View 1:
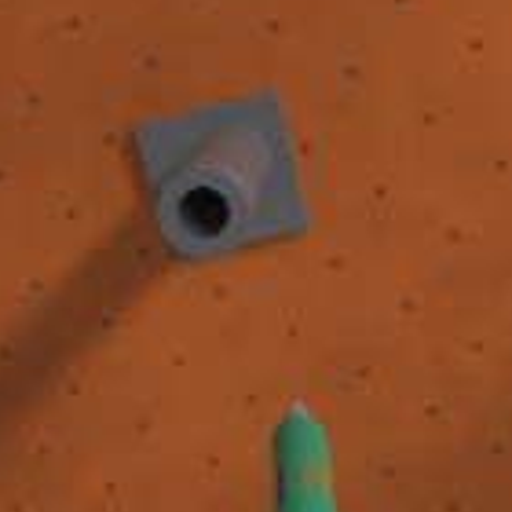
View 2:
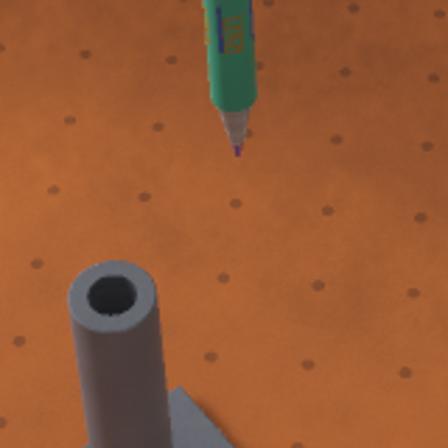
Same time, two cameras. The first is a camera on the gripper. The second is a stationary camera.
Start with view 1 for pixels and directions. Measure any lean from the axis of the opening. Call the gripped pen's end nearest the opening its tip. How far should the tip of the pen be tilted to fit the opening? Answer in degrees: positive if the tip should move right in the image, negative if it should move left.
+3.2°

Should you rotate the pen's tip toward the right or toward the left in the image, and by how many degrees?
Toward the right, 3.2°

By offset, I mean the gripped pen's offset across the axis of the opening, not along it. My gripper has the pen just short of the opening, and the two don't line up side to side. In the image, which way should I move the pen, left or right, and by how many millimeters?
Left, 25.7 mm

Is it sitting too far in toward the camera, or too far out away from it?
Too far out away from it

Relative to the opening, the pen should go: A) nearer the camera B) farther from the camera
A

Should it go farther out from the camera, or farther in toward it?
Farther in toward the camera, 30.7 mm.
